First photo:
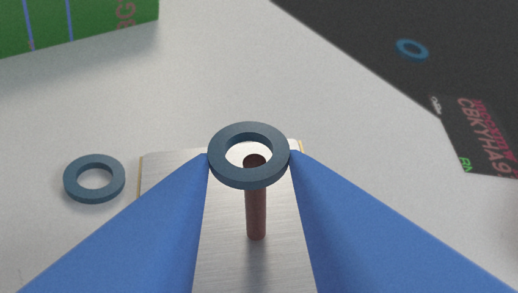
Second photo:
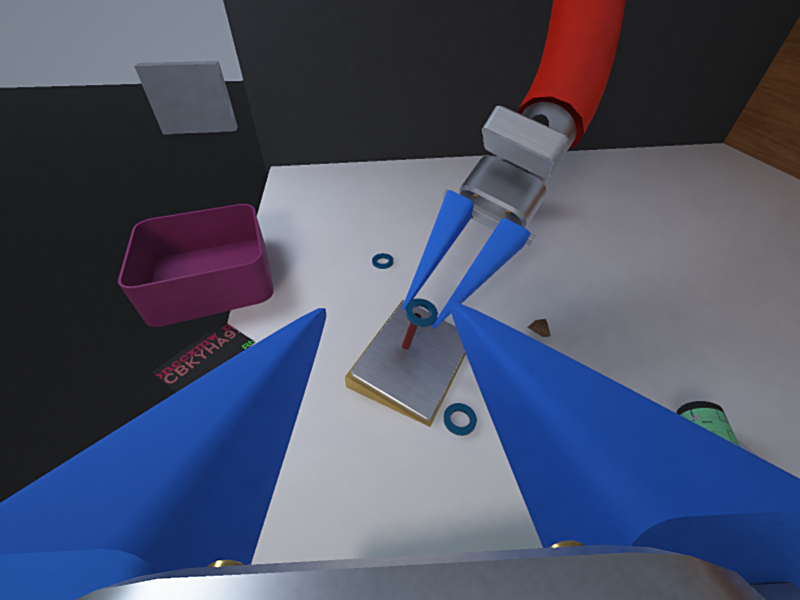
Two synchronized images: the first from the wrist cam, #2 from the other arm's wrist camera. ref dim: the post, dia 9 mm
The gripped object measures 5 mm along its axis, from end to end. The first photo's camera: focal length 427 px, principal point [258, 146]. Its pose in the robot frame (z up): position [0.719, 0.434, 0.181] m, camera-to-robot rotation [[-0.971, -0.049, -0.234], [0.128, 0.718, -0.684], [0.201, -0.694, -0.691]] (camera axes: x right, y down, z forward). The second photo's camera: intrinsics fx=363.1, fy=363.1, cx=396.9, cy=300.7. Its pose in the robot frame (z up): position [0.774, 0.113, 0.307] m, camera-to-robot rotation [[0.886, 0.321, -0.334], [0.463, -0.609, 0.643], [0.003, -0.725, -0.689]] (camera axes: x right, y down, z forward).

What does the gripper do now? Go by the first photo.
It's lined up and straight, so guide it straight on.
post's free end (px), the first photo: [254, 162]
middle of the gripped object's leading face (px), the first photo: [248, 158]
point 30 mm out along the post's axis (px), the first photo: [252, 101]
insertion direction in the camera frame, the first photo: [0.01, 0.69, 0.73]
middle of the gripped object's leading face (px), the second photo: [420, 314]
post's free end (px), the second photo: [416, 316]
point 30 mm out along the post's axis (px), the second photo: [424, 295]
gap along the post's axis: 0.0041 m
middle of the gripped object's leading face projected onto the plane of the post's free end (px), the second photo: [419, 316]
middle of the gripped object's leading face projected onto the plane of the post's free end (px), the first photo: [249, 166]
